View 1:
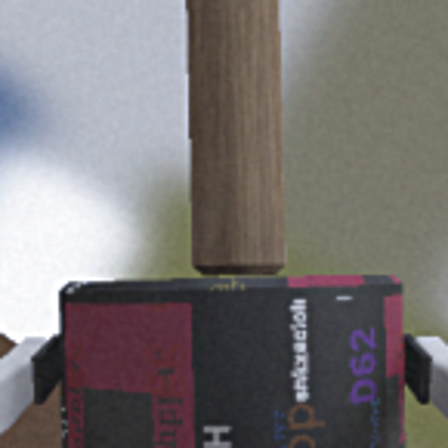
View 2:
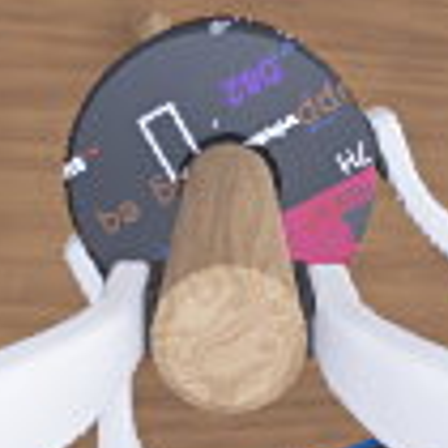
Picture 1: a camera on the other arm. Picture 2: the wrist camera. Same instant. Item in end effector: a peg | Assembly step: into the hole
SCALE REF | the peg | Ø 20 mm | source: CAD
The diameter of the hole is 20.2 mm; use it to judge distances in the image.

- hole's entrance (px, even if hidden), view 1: x=239, y=278
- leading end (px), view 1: x=239, y=275
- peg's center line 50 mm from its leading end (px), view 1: x=233, y=40
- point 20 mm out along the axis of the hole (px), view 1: x=236, y=184
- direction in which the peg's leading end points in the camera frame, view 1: [0.02, 1.00, 0.02]
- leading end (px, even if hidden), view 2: x=228, y=185
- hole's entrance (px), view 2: x=228, y=184
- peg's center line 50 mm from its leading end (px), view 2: x=228, y=241
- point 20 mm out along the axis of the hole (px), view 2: x=228, y=203
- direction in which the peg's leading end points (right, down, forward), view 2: [0.06, -0.22, 0.97]
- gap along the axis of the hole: 0.7 mm
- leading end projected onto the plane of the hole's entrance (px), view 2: x=228, y=184
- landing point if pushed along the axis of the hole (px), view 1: x=239, y=278
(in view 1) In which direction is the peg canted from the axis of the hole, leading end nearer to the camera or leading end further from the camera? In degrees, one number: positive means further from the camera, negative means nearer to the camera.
0
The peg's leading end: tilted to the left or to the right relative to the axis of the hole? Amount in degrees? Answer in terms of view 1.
0 degrees
